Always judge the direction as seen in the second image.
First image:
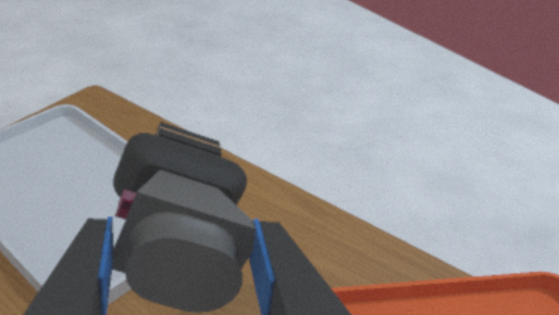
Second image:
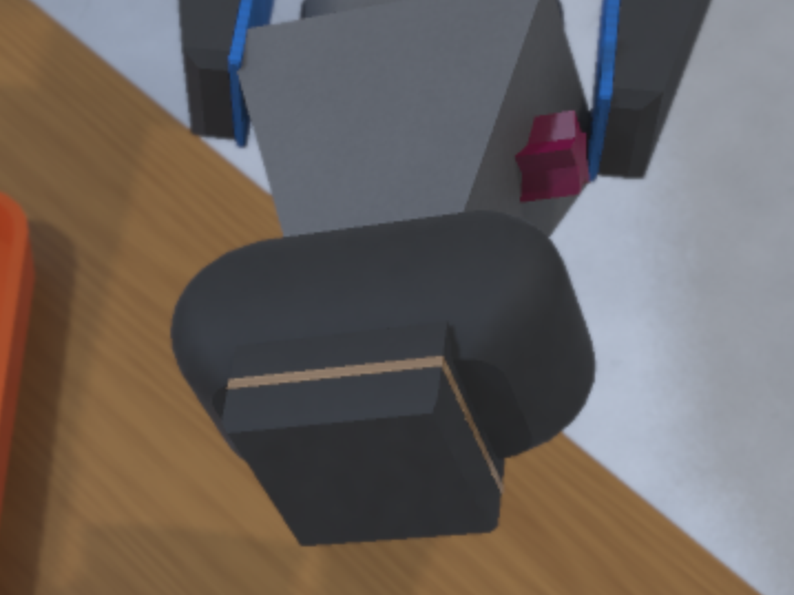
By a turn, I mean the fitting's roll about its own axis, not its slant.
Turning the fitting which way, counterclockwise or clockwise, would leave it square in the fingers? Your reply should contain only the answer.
clockwise
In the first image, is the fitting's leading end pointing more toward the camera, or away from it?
away
